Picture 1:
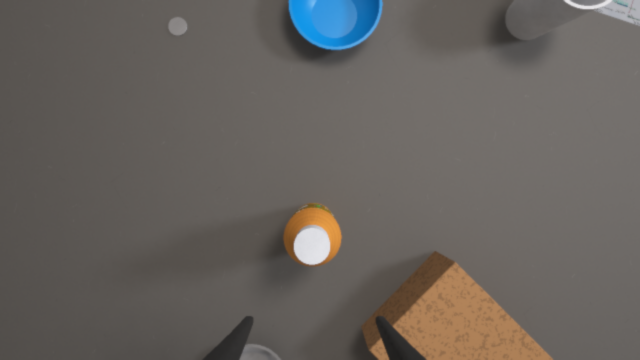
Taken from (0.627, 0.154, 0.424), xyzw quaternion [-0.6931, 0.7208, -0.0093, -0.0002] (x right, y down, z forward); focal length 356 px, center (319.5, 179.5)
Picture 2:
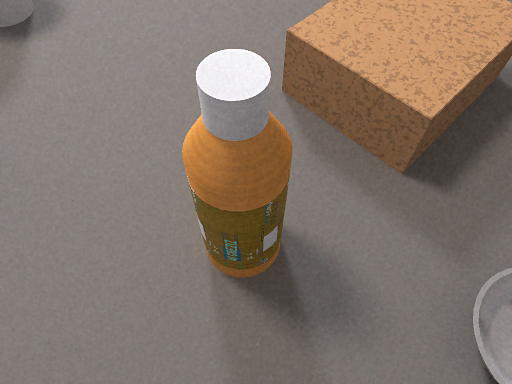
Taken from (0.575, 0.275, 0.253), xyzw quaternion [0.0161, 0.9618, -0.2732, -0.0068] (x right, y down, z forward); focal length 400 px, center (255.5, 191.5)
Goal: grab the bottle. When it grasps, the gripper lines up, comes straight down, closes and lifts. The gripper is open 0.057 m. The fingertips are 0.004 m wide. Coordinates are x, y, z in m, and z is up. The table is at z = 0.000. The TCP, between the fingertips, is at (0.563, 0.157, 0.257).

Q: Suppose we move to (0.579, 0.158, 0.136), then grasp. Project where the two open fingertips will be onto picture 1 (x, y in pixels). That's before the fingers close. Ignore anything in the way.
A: (276, 243) and (347, 243)

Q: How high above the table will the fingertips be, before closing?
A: 0.136 m

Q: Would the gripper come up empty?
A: No
